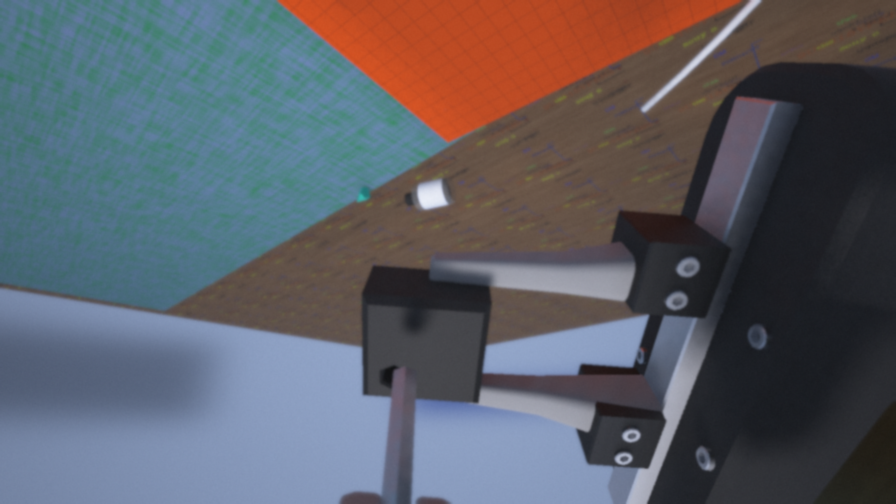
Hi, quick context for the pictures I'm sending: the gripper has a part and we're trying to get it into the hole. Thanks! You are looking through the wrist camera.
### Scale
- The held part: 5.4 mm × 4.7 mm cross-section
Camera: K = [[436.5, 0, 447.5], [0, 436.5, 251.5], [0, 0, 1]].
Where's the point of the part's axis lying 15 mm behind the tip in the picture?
(400, 437)

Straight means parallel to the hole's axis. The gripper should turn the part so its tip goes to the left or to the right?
So the tip goes to the right.

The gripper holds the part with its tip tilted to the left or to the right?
The tip is tilted to the left.

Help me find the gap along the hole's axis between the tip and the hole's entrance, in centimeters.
0.93

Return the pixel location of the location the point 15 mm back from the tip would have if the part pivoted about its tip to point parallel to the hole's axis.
(395, 430)

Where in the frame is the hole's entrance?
(393, 377)

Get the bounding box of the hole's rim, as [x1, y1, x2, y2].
[382, 367, 405, 387]

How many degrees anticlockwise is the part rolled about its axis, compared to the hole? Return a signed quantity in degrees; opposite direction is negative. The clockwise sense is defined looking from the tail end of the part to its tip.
-0.8

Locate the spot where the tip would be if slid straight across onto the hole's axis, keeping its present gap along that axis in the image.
(388, 406)

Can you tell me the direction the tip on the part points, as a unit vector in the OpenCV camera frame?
[-0.03, -0.52, 0.85]

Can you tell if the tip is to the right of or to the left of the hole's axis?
Right

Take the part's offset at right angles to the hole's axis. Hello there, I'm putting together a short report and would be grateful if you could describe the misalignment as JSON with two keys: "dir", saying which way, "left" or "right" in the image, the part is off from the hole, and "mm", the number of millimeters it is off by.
{"dir": "right", "mm": 2.4}

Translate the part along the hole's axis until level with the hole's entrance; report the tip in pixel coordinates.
(409, 347)

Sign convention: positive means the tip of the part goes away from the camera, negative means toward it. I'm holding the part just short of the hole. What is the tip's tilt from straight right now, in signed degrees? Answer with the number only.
-6.5

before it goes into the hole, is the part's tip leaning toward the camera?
yes

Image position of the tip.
(405, 374)

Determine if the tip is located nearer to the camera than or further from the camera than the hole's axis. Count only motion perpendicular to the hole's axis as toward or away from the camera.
Nearer

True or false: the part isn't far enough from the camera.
True
